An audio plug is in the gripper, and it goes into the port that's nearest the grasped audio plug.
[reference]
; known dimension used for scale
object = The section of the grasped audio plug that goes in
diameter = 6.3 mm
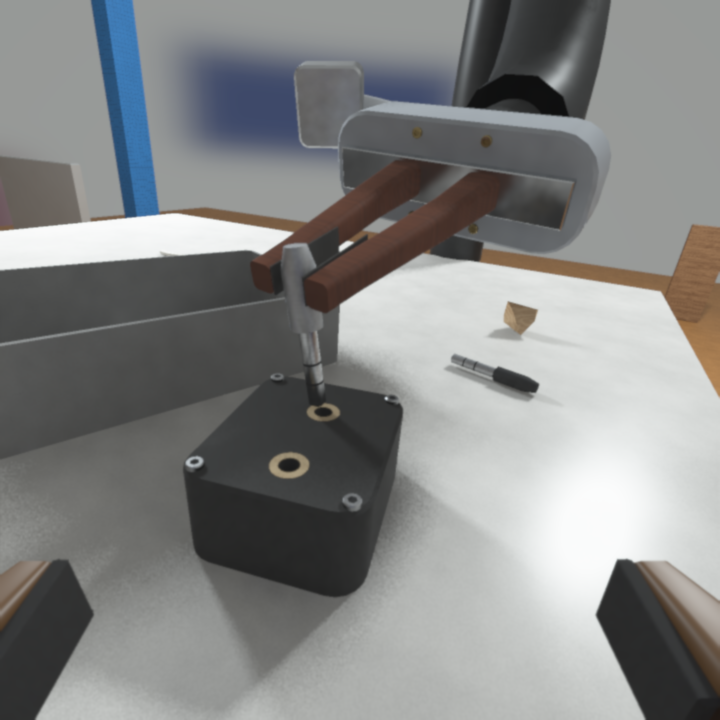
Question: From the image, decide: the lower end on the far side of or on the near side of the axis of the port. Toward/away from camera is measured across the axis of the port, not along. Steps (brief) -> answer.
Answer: Lower end at (317, 403), port at (323, 412)
Gap along the axis ≈ 2.3 mm
Pushed straight in, it lands at (317, 409)
Its miss has a component of 2.6 px to the far side
Scale that way ≈ 1.46 px/mm
Offset = 2.6 / 1.46 = 1.8 mm
Answer: far side
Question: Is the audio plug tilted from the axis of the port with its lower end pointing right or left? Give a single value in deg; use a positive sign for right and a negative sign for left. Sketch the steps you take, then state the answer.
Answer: Lower end at (317, 403)
50 mm back along its center line: (298, 268)
If it were straight, that would be at (321, 268)
The difference has a component of 23.5 px left
At about 3.16 px/mm, that's 23.5 / 3.16 = 7.4 mm
Its tail end leans asin(7.4 / 50) = 9° that way, so its lower end points right
Answer: 9
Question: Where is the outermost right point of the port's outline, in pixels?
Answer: (332, 412)
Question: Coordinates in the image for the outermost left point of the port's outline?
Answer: (313, 411)
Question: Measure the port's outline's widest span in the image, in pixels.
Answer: 19
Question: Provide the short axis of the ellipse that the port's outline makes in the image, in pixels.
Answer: 10
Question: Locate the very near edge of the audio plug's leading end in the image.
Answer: (317, 407)
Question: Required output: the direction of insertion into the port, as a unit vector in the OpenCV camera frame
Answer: [-0.07, 0.90, 0.43]
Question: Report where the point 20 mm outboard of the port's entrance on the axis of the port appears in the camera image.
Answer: (325, 362)
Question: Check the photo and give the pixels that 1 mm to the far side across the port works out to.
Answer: 1.5
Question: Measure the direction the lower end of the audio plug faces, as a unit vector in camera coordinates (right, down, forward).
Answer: [0.08, 0.91, 0.41]
